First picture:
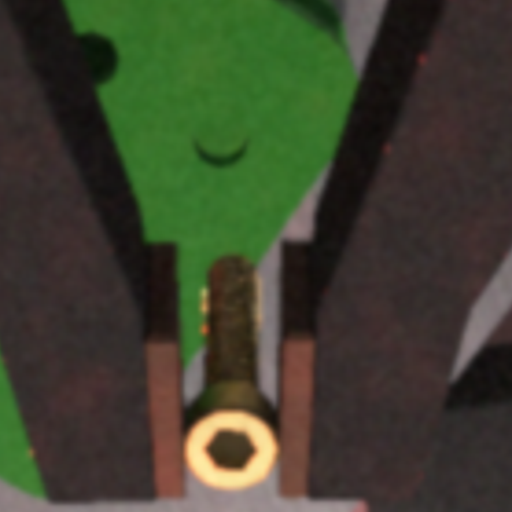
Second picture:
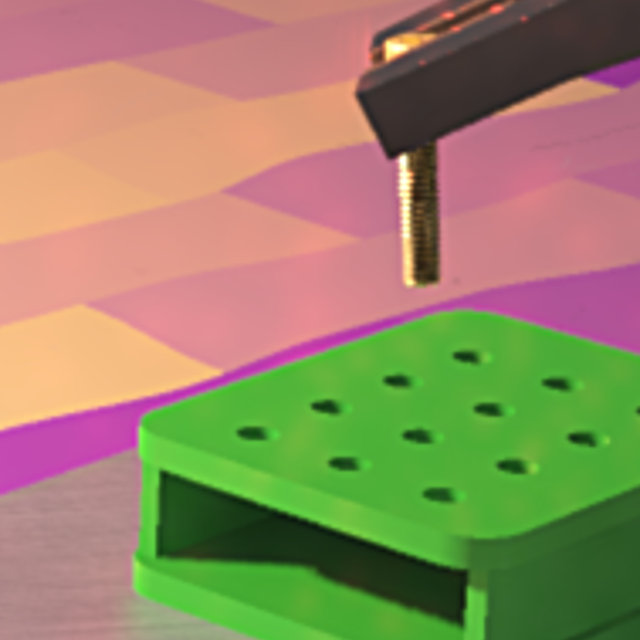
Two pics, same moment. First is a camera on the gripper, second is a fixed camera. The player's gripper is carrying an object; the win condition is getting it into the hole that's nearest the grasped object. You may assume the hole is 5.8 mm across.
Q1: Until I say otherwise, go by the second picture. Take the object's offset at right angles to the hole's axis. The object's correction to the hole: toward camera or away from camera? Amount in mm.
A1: Away from camera, 1 mm.
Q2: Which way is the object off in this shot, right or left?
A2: It's off to the left.
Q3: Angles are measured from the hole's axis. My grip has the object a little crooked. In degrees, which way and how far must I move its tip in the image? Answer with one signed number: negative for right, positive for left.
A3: 5°
